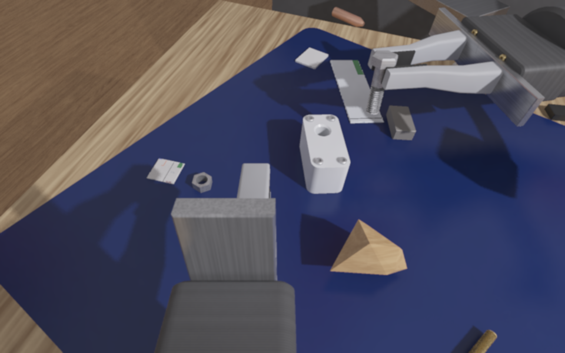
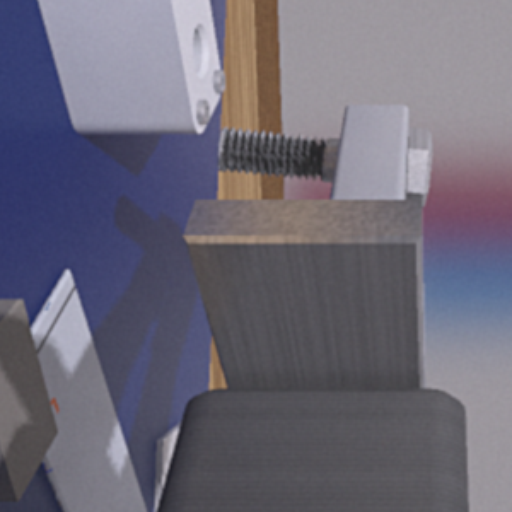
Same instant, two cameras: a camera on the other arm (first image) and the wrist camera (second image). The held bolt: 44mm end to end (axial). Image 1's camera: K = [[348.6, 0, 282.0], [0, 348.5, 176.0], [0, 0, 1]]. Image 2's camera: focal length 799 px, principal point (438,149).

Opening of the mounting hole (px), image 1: (322,130)
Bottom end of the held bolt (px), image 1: (372,111)
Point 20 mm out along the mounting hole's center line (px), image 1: (326,109)
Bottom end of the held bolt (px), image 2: (221,149)
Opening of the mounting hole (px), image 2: (201,50)
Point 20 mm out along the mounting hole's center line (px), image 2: (281,50)
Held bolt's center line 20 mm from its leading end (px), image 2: (315,158)
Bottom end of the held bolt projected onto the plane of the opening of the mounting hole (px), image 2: (161,149)
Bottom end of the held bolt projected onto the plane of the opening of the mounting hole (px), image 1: (368,124)
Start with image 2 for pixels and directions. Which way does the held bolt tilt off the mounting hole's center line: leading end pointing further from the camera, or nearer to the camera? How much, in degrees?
4° nearer
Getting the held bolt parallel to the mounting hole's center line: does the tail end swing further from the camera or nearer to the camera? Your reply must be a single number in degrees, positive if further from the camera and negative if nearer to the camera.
-4
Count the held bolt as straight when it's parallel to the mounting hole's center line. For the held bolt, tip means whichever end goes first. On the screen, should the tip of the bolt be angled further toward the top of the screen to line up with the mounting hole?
No
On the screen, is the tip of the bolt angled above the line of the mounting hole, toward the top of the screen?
Yes
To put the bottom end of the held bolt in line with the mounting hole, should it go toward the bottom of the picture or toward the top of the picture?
Up
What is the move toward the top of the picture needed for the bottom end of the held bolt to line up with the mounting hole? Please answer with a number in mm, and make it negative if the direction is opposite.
+22.5
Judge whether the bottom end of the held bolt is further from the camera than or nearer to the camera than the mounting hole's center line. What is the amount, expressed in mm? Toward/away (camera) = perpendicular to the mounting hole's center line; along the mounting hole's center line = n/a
30.3 mm nearer
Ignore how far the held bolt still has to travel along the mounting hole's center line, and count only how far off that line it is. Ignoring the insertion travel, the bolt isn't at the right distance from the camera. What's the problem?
It's too close to the camera.
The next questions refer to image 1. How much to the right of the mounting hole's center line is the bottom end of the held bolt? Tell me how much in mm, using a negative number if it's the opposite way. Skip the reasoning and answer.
+32.6
